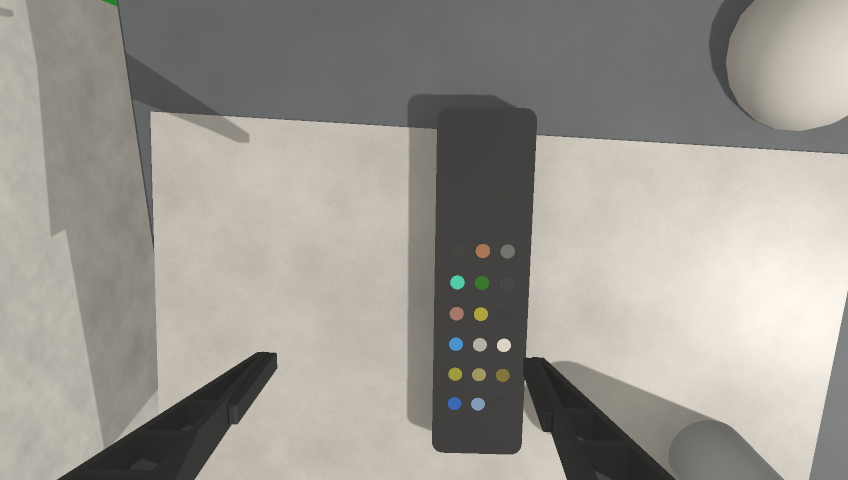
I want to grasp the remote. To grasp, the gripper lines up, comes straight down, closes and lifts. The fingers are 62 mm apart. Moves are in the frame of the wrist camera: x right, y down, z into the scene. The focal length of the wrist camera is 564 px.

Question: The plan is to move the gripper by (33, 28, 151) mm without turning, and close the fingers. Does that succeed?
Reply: Yes

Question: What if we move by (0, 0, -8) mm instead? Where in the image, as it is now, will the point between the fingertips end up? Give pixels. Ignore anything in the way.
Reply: (398, 369)

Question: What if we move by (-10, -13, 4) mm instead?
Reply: (361, 309)

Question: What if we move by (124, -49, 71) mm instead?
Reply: (735, 192)

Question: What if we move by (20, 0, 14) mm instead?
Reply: (473, 351)

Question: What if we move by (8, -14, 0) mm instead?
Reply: (431, 305)

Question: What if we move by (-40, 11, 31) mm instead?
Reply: (275, 375)

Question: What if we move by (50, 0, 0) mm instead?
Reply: (596, 362)
